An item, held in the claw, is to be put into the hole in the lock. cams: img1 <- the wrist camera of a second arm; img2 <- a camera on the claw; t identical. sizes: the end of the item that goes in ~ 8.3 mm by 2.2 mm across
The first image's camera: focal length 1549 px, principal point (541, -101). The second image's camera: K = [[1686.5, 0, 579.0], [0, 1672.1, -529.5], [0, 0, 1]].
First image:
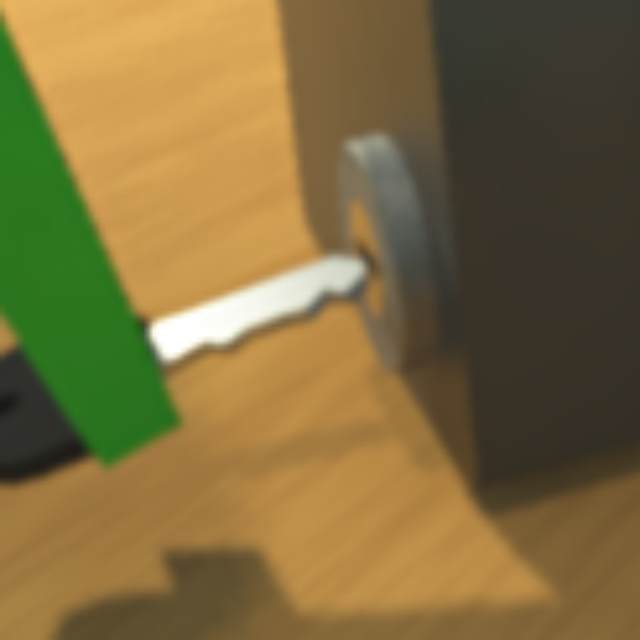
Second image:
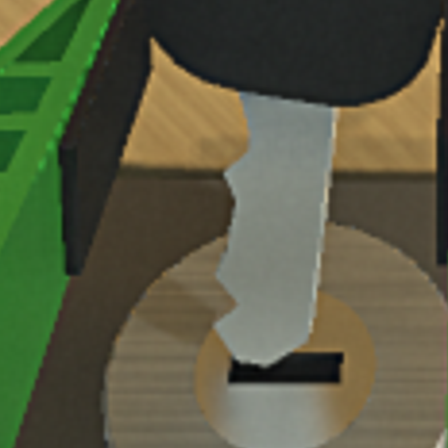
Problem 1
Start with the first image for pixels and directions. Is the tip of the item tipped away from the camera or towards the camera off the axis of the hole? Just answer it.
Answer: Towards
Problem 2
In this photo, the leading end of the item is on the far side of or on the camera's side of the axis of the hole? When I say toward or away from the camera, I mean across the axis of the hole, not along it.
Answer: Camera's side
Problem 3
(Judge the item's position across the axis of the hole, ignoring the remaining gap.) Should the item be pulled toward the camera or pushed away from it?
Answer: pushed
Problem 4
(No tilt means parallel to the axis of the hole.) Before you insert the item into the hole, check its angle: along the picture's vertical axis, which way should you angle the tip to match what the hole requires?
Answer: Down
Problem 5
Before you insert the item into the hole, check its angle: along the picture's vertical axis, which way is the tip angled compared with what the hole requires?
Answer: Up
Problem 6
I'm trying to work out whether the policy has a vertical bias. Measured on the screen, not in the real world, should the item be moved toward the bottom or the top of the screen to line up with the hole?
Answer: Top
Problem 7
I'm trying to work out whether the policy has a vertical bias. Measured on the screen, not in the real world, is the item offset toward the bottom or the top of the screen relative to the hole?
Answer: Bottom
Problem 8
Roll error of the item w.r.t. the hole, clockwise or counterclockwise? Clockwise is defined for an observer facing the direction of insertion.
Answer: Clockwise
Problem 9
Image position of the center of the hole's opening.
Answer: (367, 258)
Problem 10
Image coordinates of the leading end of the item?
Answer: (365, 273)
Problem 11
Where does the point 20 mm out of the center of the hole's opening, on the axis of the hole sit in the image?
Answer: (201, 297)
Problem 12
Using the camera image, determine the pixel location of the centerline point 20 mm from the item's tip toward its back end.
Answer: (203, 337)
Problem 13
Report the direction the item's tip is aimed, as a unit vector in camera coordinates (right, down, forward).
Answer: [0.92, -0.32, 0.23]
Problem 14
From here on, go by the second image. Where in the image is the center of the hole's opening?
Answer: (285, 368)
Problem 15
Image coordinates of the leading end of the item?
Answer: (255, 352)
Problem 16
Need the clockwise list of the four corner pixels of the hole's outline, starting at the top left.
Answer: (231, 351), (343, 351), (341, 385), (226, 385)
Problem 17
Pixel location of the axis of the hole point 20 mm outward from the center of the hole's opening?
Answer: (286, 198)
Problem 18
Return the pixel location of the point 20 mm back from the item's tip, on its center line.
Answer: (278, 143)
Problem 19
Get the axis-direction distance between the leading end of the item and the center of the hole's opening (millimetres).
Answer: 1.0
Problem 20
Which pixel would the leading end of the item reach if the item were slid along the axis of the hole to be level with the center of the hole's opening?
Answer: (255, 360)
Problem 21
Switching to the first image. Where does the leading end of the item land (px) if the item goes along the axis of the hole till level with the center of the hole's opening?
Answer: (372, 271)
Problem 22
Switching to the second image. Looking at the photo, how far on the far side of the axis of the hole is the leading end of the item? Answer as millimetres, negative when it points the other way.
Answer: 1.0
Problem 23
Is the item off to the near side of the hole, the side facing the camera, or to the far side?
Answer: far
